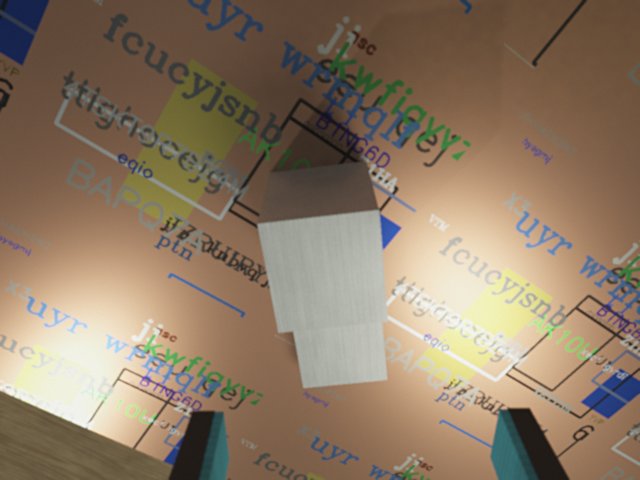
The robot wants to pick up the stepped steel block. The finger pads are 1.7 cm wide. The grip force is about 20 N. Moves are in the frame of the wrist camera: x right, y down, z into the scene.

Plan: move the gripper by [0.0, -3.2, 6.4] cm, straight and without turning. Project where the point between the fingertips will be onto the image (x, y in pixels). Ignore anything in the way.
[346, 287]

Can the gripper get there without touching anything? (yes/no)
yes

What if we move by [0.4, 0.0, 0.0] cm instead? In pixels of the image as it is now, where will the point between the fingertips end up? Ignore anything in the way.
[377, 433]

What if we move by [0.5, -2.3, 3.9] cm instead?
[366, 323]

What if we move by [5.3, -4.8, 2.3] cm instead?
[530, 248]

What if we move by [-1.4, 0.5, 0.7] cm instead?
[306, 441]

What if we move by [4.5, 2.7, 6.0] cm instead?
[467, 448]

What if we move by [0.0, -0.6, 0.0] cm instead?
[360, 409]

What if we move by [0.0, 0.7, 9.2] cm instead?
[344, 371]
